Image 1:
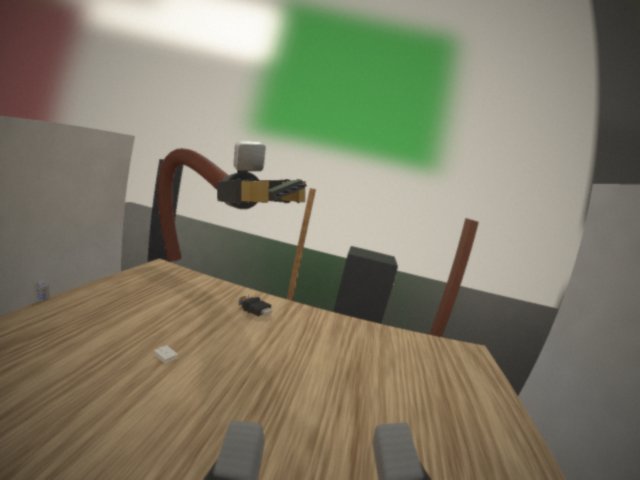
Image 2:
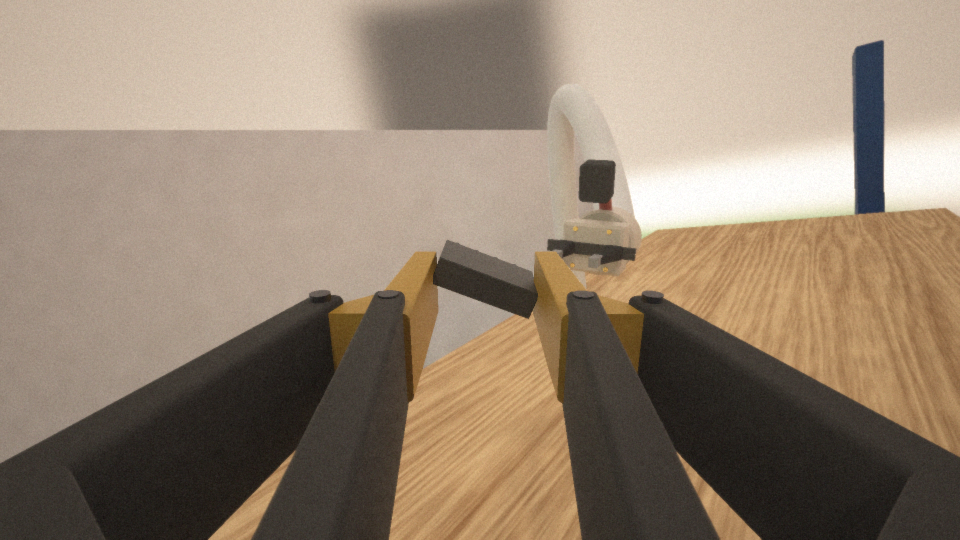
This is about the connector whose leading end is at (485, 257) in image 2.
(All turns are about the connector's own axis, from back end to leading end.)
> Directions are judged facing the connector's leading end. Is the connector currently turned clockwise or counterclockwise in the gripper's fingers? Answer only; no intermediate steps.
counterclockwise

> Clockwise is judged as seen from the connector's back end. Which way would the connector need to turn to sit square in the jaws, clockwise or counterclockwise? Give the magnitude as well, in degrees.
counterclockwise, 21°

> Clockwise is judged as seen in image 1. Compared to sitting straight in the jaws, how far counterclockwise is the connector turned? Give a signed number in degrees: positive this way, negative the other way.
21

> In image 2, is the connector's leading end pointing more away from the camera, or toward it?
away

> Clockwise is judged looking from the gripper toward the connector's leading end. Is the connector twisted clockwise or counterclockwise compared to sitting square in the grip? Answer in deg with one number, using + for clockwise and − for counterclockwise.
21
